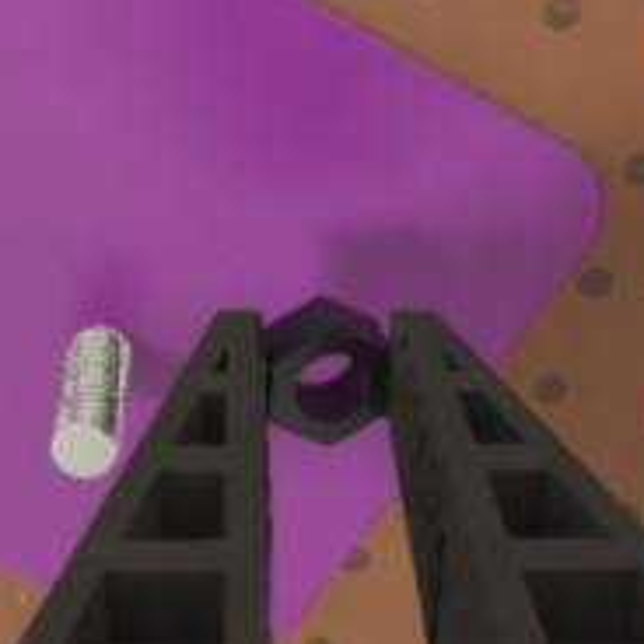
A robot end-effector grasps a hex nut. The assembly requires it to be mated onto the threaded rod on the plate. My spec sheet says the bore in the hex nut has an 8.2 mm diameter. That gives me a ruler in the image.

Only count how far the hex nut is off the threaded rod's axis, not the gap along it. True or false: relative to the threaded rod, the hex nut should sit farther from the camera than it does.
True
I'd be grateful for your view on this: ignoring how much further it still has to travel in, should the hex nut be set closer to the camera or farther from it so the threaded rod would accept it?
farther
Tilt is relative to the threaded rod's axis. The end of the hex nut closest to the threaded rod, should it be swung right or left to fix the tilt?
It should be swung right.
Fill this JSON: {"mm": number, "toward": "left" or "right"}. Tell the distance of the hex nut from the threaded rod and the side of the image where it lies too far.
{"mm": 25.8, "toward": "right"}
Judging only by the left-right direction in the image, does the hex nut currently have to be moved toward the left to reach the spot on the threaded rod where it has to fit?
Yes
